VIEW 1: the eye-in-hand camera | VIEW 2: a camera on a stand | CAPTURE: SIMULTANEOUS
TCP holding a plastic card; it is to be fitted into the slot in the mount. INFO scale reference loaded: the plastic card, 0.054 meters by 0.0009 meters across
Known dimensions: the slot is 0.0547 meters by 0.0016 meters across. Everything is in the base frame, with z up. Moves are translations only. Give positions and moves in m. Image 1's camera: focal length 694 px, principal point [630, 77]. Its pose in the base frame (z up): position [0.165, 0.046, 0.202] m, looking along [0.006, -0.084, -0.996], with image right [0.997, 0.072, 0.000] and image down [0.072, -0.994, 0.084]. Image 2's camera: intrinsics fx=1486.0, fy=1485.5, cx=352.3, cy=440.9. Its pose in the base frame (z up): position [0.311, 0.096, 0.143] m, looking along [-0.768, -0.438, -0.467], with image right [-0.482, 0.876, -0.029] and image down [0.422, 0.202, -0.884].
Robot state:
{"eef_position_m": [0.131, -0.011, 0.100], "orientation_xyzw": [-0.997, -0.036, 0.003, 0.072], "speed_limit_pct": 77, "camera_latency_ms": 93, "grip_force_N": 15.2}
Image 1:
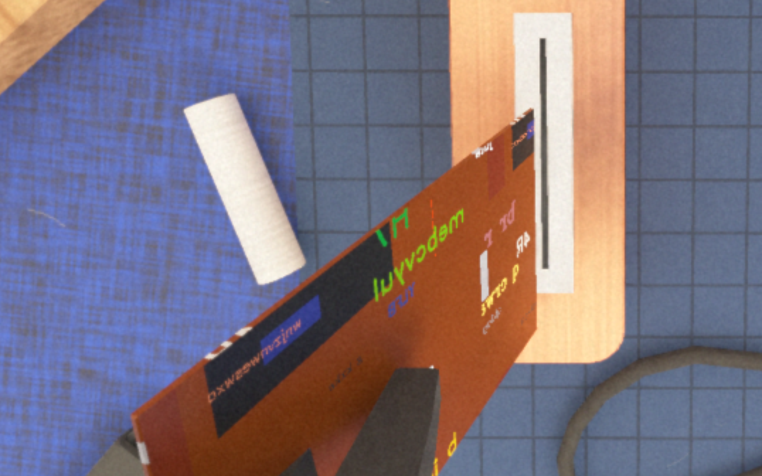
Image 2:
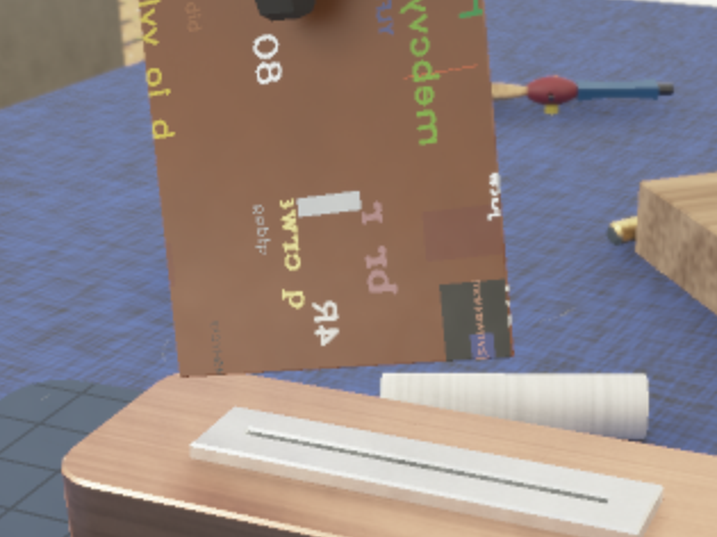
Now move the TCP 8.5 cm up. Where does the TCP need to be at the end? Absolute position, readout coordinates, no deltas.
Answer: [0.131, -0.011, 0.185]

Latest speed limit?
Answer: 77%

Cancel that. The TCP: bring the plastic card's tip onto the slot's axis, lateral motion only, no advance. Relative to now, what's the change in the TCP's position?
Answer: [0.000, 0.013, 0.000]
